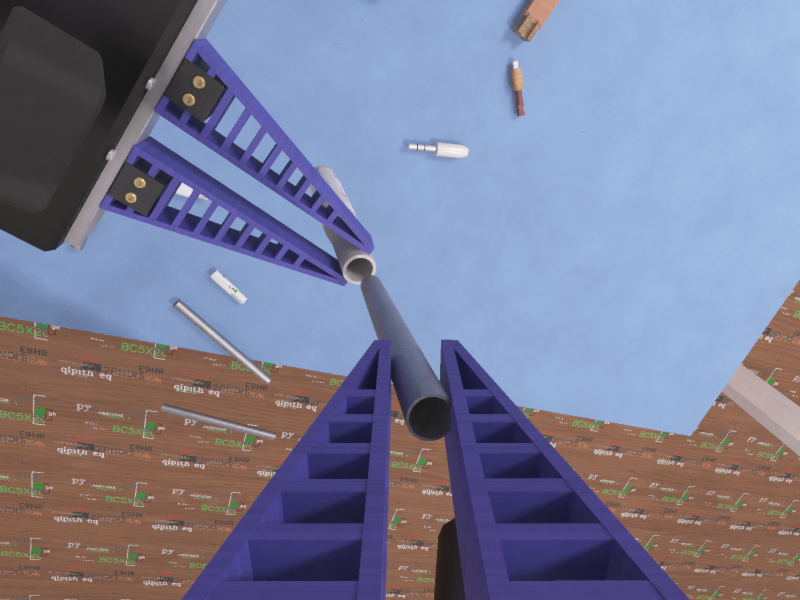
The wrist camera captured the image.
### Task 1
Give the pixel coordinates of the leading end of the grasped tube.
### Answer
(371, 285)

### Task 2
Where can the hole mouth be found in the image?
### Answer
(359, 269)

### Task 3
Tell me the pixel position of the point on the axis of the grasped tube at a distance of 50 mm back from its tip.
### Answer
(382, 310)

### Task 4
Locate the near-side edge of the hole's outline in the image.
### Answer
(355, 259)

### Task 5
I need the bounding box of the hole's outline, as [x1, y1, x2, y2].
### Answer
[346, 257, 372, 281]

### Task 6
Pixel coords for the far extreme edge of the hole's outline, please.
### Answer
(364, 280)

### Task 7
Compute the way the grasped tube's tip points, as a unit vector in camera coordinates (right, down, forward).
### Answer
[-0.14, -0.22, 0.97]

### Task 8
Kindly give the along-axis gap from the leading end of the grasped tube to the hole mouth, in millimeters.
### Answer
11 mm

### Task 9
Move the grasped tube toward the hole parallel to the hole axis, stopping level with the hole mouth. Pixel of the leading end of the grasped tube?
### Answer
(366, 273)

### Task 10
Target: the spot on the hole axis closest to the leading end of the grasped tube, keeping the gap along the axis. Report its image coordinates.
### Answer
(364, 281)

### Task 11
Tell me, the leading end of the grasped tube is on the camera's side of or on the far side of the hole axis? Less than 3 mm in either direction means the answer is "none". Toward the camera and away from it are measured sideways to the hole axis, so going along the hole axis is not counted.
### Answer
far side

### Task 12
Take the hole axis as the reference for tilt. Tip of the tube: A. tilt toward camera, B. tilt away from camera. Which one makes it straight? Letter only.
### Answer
A

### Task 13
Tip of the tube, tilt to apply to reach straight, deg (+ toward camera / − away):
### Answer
23°

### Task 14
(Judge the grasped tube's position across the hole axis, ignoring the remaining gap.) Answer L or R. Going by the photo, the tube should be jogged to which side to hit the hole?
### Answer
L

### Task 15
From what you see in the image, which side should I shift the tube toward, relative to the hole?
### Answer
The left
